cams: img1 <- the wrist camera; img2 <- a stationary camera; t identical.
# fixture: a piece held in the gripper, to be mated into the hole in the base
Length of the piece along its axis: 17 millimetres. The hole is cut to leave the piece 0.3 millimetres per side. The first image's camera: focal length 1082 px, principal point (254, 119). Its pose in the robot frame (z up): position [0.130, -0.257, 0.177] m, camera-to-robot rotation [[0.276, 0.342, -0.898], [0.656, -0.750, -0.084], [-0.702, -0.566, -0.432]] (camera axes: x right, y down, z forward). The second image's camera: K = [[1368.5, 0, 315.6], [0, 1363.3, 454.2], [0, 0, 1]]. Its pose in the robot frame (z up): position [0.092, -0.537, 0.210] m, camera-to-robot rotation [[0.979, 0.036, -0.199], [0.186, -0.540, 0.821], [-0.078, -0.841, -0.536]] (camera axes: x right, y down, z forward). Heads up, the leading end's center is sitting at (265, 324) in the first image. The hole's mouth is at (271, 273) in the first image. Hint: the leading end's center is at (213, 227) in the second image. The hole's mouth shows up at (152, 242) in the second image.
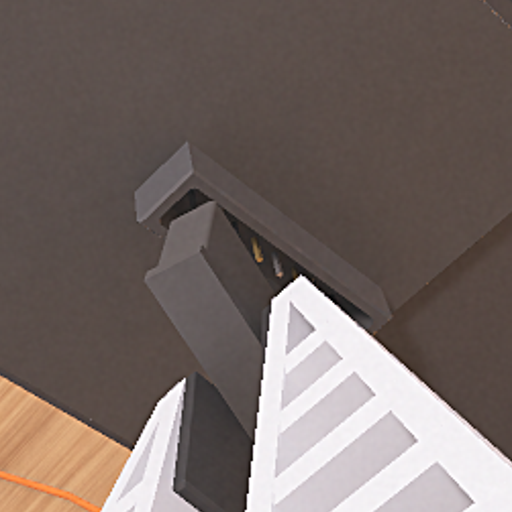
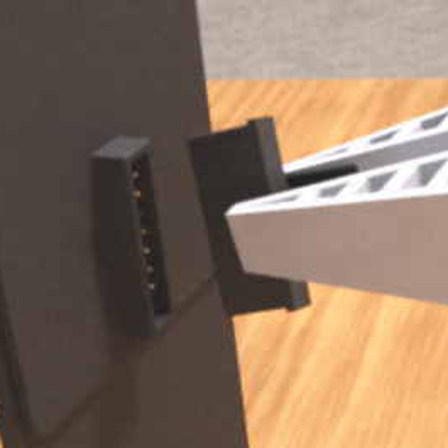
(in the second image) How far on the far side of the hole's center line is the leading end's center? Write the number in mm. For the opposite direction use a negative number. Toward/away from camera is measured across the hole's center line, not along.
-1.8
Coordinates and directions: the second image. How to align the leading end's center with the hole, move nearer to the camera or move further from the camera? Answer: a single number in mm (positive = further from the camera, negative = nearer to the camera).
+1.8
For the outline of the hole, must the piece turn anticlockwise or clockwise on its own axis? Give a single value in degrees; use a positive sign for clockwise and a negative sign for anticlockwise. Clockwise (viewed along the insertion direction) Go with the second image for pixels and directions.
-15
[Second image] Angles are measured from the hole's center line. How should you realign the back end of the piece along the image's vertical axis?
Tilt it down
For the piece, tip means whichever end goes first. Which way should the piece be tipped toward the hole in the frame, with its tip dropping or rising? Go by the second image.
rising
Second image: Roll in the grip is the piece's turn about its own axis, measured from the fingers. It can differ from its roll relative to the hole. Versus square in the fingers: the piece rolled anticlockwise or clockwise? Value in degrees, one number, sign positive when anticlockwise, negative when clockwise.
-16
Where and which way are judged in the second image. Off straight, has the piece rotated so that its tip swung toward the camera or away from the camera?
Away from the camera
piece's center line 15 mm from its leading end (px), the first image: (260, 390)
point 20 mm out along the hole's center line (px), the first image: (296, 369)
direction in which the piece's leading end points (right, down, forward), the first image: [0.05, -0.33, 0.94]
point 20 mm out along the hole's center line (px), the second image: (238, 250)
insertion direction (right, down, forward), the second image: [-0.92, -0.14, 0.35]
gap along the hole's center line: 14.8 mm
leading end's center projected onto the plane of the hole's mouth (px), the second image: (149, 221)
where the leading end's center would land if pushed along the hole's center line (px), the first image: (249, 256)
